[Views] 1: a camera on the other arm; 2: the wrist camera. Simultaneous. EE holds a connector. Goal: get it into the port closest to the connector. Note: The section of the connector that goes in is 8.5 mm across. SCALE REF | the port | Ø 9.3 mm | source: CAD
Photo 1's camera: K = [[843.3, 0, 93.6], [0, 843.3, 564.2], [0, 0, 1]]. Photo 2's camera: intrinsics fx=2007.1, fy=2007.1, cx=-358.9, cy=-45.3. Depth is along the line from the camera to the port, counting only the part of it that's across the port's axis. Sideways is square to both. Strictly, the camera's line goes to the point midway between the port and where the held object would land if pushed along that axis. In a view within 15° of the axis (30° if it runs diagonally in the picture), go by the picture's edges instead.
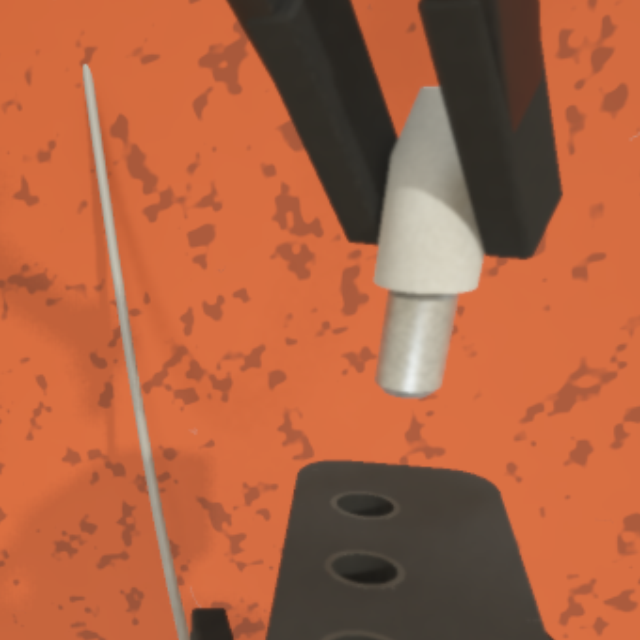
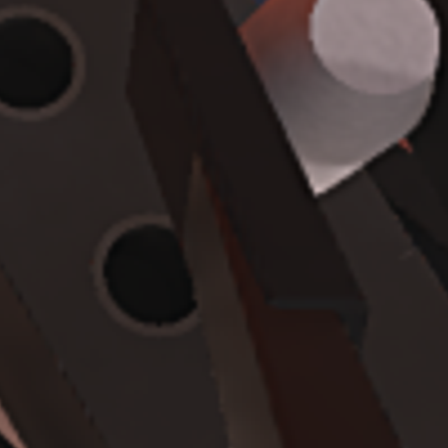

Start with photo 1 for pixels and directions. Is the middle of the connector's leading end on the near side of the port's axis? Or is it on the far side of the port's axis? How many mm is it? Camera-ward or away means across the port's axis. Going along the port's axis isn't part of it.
far side, 3.8 mm
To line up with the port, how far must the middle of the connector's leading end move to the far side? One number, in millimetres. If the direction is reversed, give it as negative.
-3.8
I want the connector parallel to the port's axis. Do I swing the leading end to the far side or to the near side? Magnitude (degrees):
near side, 1 deg
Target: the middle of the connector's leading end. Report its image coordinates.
(406, 391)
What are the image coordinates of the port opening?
(364, 568)
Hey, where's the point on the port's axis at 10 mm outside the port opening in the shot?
(374, 506)
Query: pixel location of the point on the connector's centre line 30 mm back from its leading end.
(449, 140)
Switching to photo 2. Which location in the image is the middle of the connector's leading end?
(223, 161)
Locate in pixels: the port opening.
(154, 274)
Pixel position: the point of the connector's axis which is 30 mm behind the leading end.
(346, 57)
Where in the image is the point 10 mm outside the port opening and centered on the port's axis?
(180, 252)
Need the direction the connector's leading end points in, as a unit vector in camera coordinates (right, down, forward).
[0.01, 0.33, 0.95]
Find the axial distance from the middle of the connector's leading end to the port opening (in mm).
25.5 mm
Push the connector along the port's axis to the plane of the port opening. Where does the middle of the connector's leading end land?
(152, 229)
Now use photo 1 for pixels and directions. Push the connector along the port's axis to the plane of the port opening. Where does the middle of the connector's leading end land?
(378, 558)
